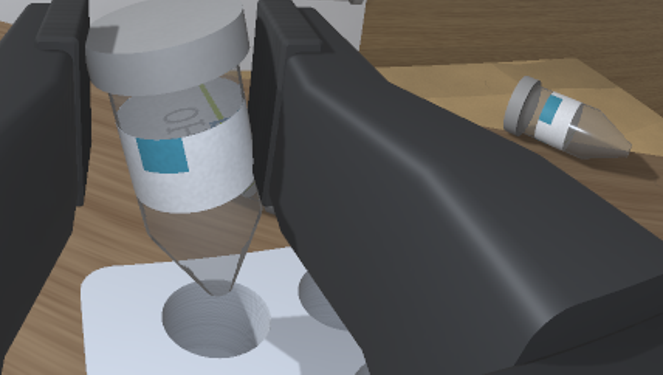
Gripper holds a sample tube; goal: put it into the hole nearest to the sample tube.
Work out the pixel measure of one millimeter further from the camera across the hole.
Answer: 3.8
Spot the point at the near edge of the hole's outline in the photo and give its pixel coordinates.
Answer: x=210, y=357
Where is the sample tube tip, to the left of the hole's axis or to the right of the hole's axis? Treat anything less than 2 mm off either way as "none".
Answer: none
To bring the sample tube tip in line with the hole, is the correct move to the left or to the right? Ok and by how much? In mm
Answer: right, 0.3 mm
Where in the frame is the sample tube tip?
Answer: x=219, y=286
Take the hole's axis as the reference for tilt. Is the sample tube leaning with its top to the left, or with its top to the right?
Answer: Top to the left
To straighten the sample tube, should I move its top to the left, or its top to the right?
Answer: Top to the right
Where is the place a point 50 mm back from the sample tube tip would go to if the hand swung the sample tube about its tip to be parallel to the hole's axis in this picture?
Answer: x=247, y=30
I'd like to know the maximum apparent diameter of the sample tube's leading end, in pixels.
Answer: 27 px
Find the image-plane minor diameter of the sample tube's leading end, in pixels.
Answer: 18 px
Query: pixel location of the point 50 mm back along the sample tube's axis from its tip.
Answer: x=163, y=33
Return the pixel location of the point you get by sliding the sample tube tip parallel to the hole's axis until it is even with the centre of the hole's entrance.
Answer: x=215, y=315
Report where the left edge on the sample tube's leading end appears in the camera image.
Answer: x=206, y=287
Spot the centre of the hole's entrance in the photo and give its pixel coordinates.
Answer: x=216, y=316
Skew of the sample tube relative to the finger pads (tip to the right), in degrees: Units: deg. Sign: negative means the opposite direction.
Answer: 13
